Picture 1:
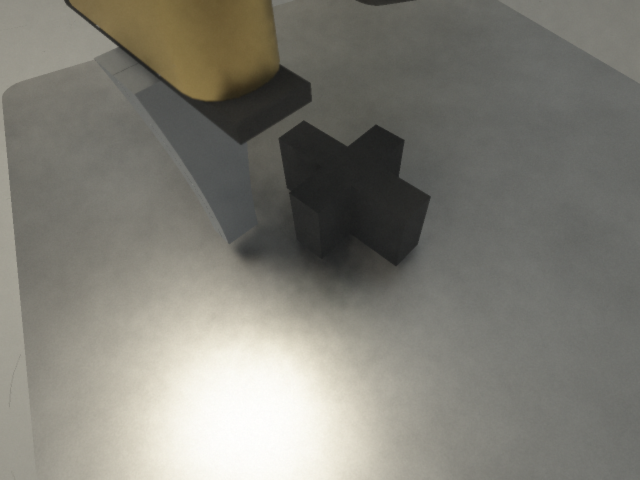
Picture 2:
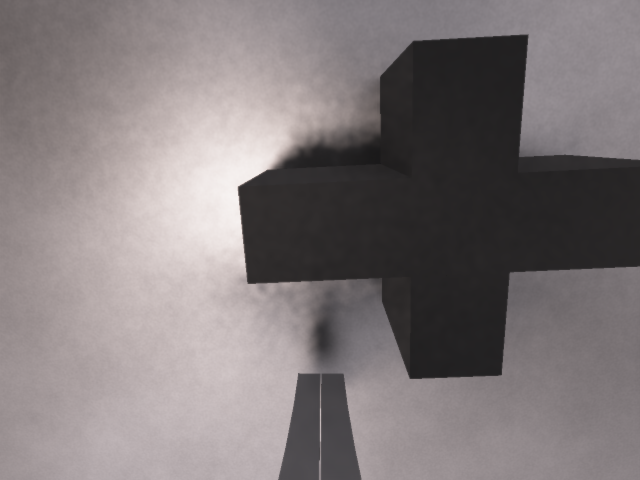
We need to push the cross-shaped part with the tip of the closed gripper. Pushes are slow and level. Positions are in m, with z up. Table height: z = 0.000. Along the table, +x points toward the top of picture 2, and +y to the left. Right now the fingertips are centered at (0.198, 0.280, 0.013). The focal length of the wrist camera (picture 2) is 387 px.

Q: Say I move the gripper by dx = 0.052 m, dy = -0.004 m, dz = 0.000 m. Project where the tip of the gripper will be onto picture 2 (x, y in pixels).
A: (338, 195)

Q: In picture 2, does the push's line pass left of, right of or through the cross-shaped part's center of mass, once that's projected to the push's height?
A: Left of it

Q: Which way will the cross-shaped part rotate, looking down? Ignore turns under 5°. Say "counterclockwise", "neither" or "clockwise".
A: clockwise
